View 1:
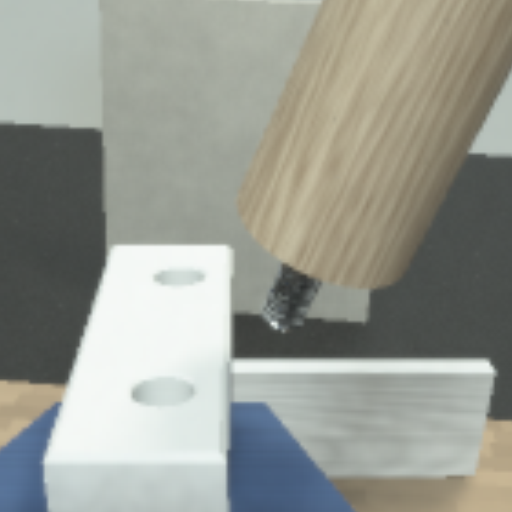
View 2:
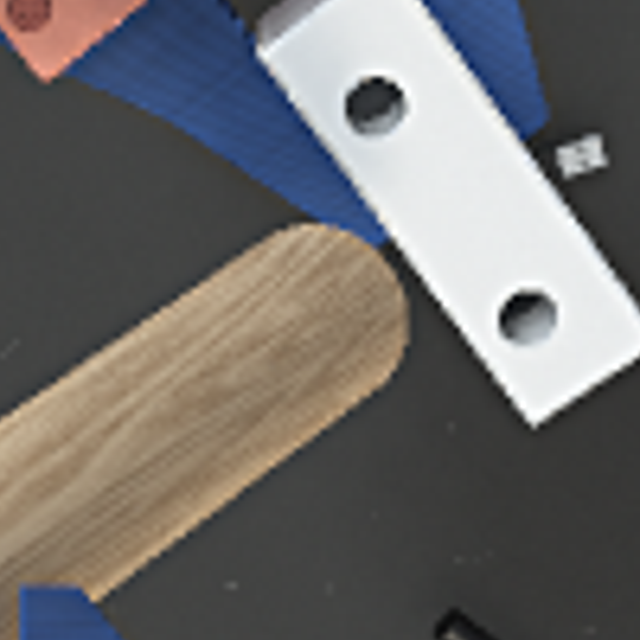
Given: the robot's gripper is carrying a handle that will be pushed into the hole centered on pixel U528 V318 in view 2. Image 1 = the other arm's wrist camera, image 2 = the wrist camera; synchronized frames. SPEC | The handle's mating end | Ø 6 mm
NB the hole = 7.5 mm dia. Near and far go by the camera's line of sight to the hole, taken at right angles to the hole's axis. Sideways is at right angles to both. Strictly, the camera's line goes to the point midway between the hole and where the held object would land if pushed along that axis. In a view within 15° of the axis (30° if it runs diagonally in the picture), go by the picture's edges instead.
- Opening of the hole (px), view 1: (179, 275)
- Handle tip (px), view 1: (280, 317)
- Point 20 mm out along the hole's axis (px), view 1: (174, 142)
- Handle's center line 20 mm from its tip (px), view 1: (339, 194)
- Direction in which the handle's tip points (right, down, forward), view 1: [-0.33, 0.70, 0.64]
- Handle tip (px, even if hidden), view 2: (360, 286)
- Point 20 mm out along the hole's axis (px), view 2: (552, 362)
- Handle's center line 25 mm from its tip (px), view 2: (286, 338)
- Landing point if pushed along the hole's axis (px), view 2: (359, 283)
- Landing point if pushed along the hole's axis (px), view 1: (280, 324)

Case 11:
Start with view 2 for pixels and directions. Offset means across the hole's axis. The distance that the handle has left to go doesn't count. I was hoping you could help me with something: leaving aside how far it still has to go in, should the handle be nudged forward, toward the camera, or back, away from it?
back

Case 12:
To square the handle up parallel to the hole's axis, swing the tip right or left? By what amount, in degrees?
22° left

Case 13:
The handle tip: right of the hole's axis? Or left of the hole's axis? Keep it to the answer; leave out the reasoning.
Left

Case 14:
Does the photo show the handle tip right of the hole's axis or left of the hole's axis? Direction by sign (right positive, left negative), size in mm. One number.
-18.2

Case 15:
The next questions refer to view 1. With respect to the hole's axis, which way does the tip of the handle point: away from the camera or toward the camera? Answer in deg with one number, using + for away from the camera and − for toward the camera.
14

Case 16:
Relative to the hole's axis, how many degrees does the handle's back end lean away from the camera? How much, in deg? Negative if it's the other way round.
-14
